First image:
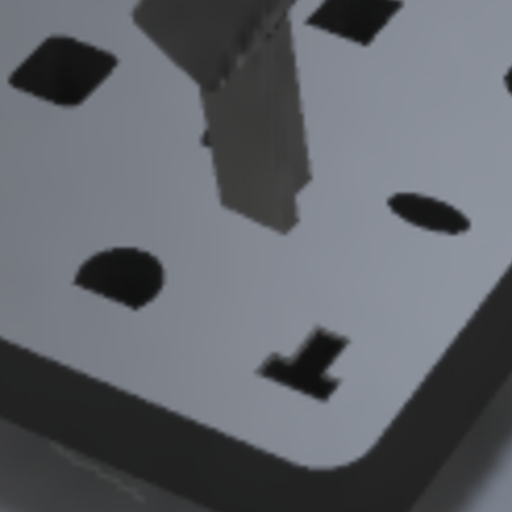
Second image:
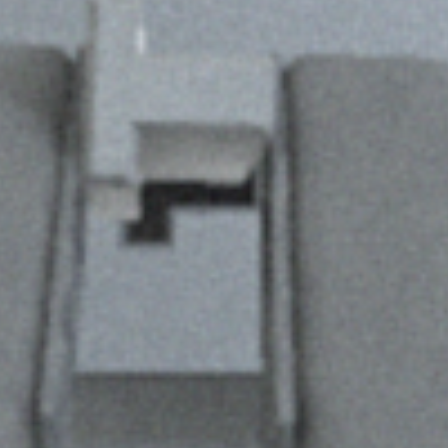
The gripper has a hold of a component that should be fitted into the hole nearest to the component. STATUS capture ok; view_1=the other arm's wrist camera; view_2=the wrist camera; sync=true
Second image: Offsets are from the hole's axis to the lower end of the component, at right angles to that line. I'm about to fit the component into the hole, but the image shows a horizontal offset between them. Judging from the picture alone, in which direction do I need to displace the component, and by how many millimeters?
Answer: Right, 1.2 mm.

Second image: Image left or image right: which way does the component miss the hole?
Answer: Image left

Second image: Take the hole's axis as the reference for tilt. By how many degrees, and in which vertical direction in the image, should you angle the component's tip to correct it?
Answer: 2° down

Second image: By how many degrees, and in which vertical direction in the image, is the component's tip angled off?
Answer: 2° up

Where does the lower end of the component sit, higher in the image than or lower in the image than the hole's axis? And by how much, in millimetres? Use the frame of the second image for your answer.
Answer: lower, 0.6 mm
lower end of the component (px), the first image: (276, 200)
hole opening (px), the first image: (311, 359)
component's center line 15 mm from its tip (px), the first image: (259, 90)
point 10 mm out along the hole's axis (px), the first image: (299, 299)
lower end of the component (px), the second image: (170, 149)
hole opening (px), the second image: (189, 177)
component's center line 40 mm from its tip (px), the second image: (179, 97)
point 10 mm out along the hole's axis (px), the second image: (189, 164)
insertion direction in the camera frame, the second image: [0.03, 0.10, 0.99]
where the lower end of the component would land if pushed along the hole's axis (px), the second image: (172, 185)
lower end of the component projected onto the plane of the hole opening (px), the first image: (310, 368)

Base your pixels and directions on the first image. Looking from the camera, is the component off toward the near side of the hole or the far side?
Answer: Near side

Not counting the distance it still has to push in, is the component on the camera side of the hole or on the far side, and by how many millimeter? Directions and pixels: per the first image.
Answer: On the camera side, 1.3 mm.
